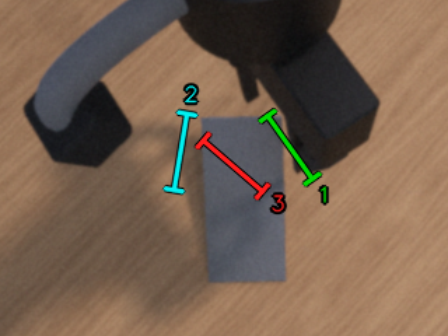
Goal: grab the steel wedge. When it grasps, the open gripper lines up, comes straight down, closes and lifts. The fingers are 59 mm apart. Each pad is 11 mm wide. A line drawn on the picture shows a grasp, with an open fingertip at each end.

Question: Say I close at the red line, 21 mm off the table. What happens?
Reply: A finger hits the steel wedge on the way in.
